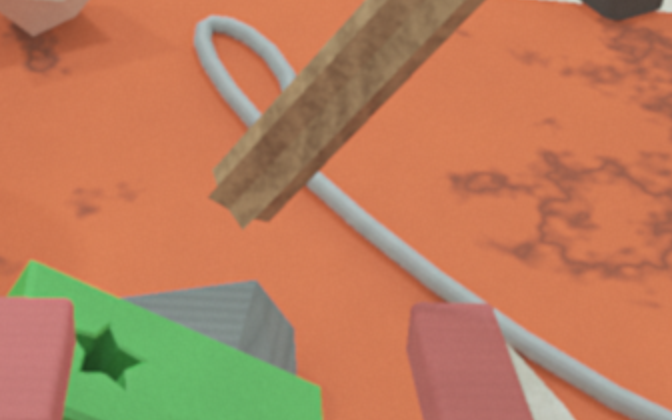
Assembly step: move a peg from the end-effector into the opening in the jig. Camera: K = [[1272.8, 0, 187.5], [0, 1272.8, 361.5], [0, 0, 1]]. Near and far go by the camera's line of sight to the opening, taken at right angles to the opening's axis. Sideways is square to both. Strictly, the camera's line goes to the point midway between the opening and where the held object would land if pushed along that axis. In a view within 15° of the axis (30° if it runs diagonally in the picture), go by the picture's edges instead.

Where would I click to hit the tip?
(236, 201)
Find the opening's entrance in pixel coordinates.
(107, 354)
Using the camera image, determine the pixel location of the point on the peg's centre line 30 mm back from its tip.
(406, 19)
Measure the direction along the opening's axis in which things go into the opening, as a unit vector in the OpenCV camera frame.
[-0.50, 0.59, 0.63]
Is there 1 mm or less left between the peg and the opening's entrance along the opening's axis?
No
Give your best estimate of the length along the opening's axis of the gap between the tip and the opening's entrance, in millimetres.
30 mm
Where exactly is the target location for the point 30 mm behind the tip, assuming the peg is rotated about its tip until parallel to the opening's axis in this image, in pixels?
(387, 6)
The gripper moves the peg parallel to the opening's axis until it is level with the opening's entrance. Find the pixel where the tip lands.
(117, 353)
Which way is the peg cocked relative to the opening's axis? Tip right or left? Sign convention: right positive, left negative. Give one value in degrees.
-5
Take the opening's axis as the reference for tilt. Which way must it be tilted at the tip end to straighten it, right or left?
right
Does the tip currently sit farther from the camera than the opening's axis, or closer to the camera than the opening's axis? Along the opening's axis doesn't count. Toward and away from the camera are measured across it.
Farther
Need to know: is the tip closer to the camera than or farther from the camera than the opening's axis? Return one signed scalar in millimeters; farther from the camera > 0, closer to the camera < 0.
+1
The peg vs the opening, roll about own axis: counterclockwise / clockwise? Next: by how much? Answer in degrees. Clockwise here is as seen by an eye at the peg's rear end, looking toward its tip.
Clockwise, 24°
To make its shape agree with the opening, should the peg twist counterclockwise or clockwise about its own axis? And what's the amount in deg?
Counterclockwise, 24°
